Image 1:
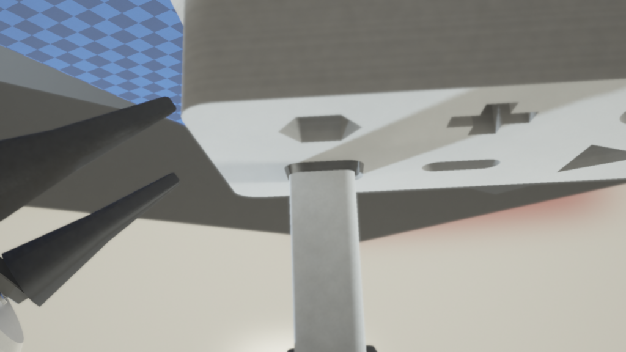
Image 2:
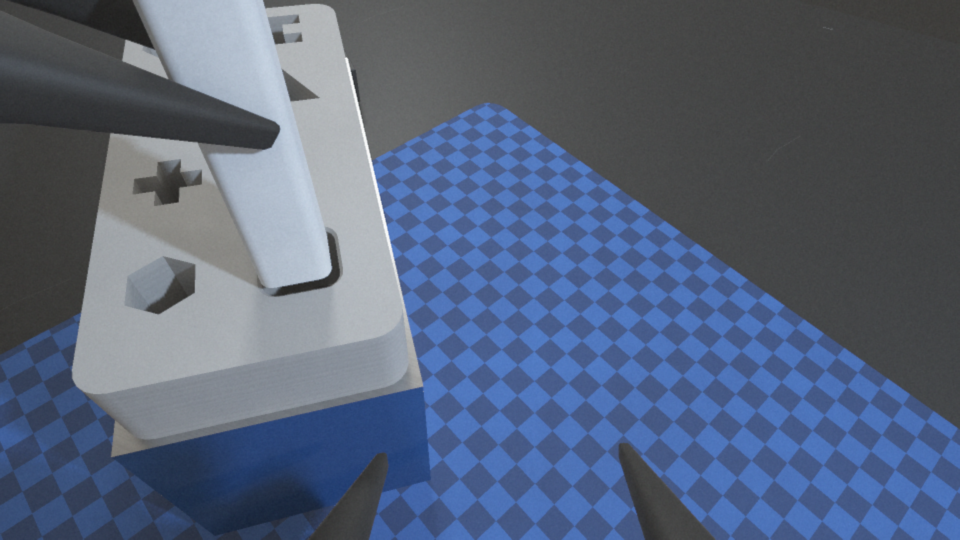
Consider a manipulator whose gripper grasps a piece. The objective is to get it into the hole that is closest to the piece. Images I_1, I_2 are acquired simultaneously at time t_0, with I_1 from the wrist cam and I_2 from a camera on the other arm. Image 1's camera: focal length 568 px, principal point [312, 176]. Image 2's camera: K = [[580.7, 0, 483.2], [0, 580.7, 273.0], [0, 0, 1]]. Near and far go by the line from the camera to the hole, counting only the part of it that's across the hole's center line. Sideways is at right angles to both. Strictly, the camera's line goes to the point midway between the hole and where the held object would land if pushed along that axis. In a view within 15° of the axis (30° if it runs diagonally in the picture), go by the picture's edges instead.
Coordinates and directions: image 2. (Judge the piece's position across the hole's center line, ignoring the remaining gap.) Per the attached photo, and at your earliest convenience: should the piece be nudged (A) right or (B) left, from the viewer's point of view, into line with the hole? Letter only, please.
A

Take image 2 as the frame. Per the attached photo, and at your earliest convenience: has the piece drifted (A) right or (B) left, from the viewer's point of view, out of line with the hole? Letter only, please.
B

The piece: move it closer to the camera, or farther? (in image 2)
Farther

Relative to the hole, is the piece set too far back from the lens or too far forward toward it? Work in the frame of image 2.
Too far forward toward the lens, 0.7 mm.

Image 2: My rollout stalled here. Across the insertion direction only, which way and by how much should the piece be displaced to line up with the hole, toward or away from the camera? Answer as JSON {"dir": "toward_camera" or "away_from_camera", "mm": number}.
{"dir": "away_from_camera", "mm": 0.7}
